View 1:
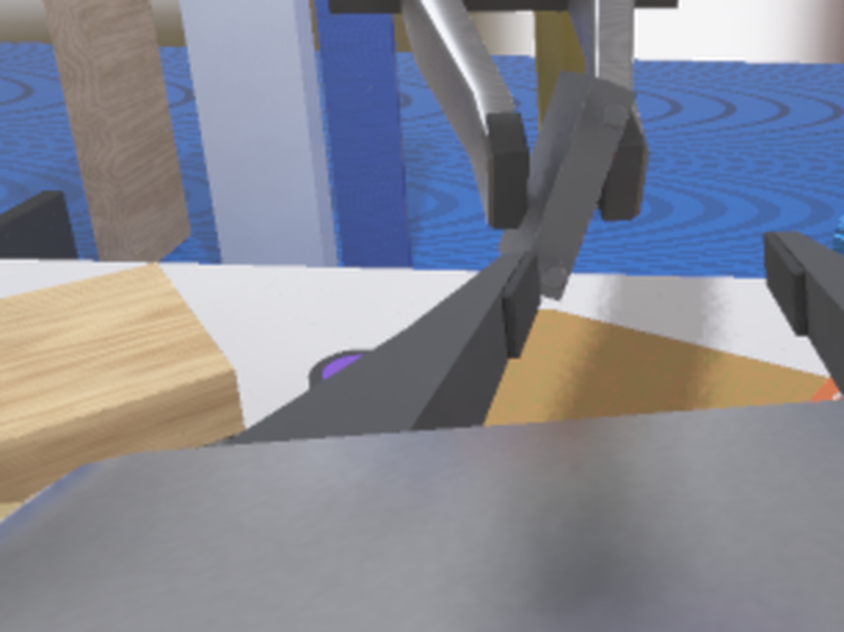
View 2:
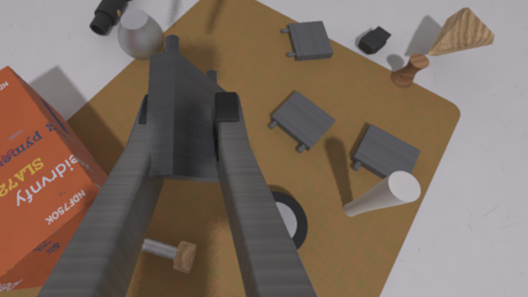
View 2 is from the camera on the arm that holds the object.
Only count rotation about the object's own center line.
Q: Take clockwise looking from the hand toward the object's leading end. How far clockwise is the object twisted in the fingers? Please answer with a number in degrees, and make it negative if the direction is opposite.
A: -22
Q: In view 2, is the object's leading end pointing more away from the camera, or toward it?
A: Away
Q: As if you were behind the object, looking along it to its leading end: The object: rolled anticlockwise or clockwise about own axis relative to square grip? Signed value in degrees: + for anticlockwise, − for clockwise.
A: 22
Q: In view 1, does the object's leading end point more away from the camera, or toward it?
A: Toward
